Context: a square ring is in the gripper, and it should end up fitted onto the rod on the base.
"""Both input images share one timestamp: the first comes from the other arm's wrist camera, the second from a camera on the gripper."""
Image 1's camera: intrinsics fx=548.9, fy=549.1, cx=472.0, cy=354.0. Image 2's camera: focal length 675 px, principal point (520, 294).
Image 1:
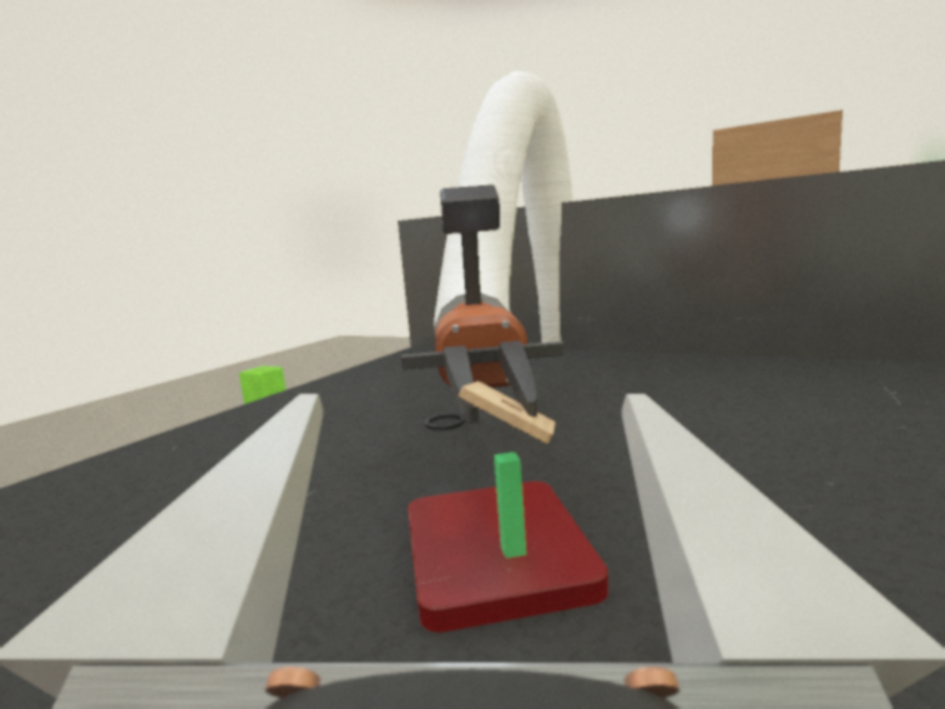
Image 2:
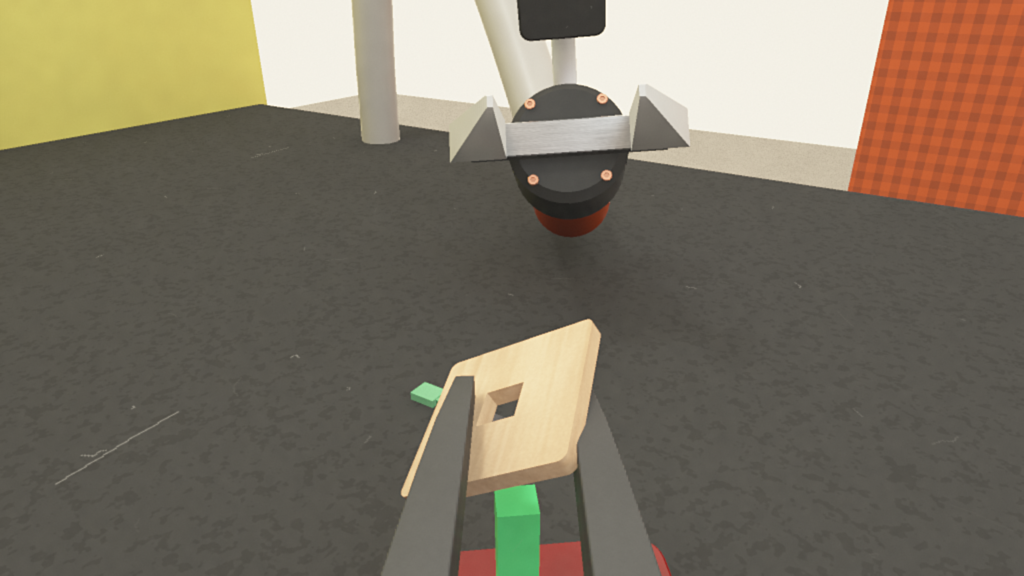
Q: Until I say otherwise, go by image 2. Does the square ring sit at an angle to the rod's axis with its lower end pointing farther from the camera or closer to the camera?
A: farther
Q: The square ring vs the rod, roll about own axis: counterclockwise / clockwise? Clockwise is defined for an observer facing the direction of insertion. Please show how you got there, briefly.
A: Across its lower end, its midline runs from (439, 436) to (591, 394)
Matched to the rod, that would run from (434, 460) to (589, 371)
So it's rolled about 22° clockwise
So: clockwise
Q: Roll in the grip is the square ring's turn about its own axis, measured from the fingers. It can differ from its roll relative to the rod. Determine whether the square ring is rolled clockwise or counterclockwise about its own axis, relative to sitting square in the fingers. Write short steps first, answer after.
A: Across its lower end, its midline runs from (439, 436) to (591, 394)
Square in the fingers, that would run from (435, 452) to (591, 378)
So it's rolled about 14° clockwise
So: clockwise
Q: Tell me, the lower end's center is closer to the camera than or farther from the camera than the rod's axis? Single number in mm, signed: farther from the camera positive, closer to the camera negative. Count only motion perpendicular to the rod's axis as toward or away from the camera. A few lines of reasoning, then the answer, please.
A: Image 2: lower end at (510, 416), rod at (516, 500)
Image 1: lower end at (507, 414), rod at (506, 457)
Let g be the gap along the axis, d the offset away from image 2's camera, and s the offset to the right in image 2
s ≈ -1.3 mm
In image 2 it looks 18.6 mm out along the axis: 0.74 g + 0.68 d = 18.6
In image 1 it looks 19.5 mm out along the axis: 0.92 g - 0.38 d - 0.04 s = 19.5
Solving: g = 22.4 mm, d = 3.0 mm
So: +3.0
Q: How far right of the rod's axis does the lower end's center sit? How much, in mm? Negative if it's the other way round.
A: -1.3
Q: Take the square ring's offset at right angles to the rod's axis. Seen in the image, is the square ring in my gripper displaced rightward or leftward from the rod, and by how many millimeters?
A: Leftward, 1.3 mm
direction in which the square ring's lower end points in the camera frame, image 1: [-0.45, 0.89, 0.08]
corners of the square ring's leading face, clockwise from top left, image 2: (462, 376), (602, 330), (577, 474), (410, 510)
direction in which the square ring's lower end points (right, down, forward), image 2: [0.52, 0.73, 0.44]
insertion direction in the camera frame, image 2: [0.00, 0.90, 0.43]
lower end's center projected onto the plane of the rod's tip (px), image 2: (511, 491)
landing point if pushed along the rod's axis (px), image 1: (510, 459)
